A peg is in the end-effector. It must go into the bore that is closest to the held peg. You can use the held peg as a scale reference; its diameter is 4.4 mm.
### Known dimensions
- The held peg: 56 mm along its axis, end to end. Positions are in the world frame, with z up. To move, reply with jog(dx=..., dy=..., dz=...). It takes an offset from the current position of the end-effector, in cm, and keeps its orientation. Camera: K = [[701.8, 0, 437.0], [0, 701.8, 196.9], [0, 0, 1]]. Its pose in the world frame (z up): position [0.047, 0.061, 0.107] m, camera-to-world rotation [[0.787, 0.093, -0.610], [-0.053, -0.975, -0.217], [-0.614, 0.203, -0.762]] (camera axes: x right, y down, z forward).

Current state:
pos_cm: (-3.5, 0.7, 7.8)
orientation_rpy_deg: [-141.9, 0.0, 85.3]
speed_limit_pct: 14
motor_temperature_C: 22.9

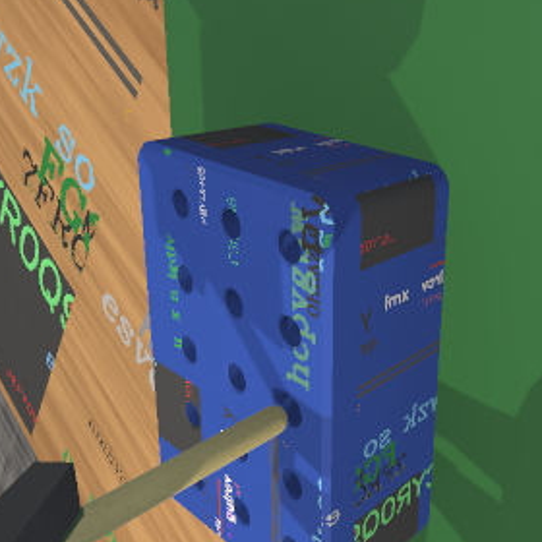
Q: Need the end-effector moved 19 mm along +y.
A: jog(dx=0.0, dy=1.9, dz=0.0)
